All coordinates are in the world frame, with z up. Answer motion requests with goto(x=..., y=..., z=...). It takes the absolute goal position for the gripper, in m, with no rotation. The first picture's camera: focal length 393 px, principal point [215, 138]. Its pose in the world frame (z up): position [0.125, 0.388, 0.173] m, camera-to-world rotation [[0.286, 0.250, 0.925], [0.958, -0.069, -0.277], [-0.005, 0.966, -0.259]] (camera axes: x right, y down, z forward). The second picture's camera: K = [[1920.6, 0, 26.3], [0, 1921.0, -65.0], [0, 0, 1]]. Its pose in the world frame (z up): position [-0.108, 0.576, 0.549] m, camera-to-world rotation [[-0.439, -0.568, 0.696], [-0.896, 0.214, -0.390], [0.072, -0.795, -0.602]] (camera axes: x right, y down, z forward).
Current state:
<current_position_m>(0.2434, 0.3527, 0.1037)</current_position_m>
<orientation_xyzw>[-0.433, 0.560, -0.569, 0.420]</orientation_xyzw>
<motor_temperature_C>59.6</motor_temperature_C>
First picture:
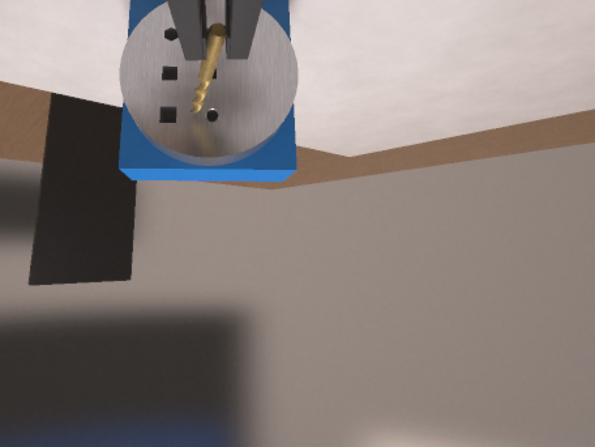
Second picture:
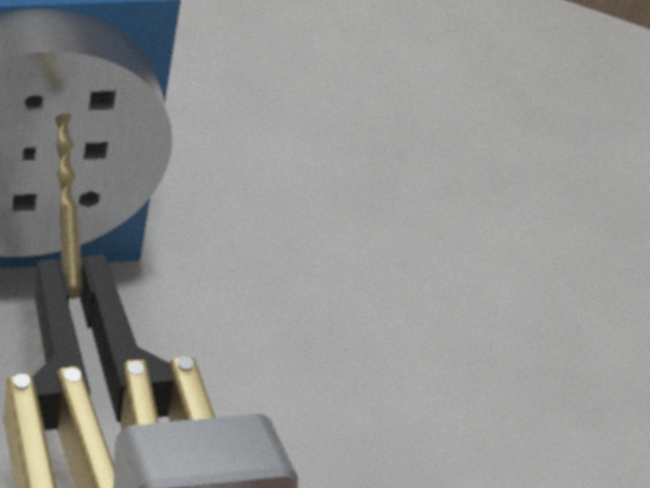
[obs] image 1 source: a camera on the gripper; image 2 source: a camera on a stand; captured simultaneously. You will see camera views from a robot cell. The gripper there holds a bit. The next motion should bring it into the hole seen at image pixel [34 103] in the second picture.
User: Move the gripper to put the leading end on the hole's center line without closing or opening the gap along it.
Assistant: goto(x=0.2462, y=0.3613, z=0.1038)
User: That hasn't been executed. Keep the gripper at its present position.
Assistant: goto(x=0.2434, y=0.3527, z=0.1037)
